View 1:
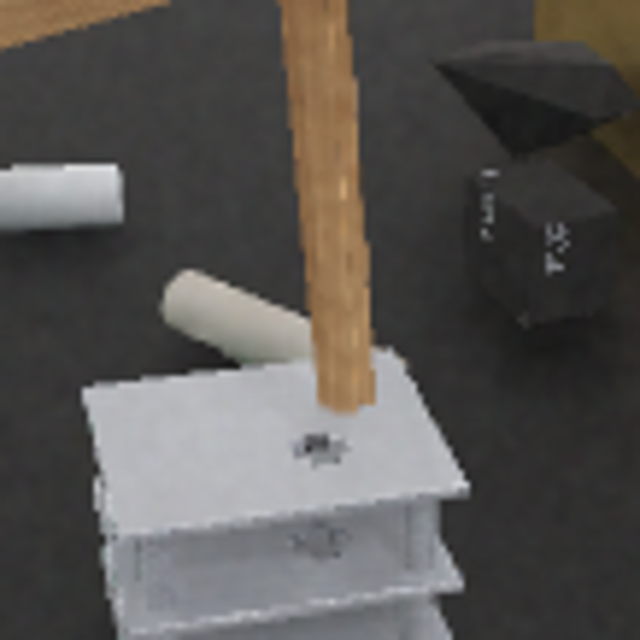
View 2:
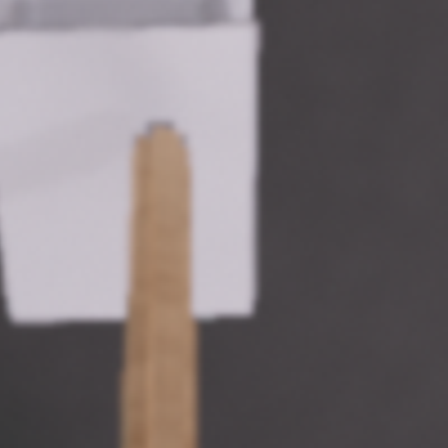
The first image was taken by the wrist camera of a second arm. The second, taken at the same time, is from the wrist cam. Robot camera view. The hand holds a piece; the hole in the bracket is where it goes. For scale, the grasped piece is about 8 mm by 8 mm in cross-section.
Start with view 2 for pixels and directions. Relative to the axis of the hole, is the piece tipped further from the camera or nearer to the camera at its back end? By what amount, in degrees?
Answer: further, 4 degrees
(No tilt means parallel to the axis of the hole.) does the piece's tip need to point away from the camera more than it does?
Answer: yes
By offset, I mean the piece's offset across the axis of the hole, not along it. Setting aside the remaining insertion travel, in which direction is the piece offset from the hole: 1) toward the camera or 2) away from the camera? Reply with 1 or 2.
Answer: 1
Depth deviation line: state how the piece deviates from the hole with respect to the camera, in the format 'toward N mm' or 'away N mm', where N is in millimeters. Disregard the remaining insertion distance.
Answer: toward 4 mm
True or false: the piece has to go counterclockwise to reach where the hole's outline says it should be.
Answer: True.
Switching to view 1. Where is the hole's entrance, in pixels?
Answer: [320, 448]
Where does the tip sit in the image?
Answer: [347, 399]
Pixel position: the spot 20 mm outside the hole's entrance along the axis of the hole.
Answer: [320, 328]
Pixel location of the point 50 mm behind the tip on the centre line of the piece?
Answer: [319, 62]
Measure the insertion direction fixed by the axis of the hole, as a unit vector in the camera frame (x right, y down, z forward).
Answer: [-0.02, 0.81, 0.58]
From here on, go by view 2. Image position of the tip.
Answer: [160, 151]
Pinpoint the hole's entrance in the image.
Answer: [159, 147]
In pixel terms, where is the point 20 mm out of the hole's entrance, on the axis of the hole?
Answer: [161, 224]
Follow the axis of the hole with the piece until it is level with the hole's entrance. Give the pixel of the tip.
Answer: [160, 122]
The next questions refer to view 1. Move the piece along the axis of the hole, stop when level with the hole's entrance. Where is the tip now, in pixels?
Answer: [347, 445]
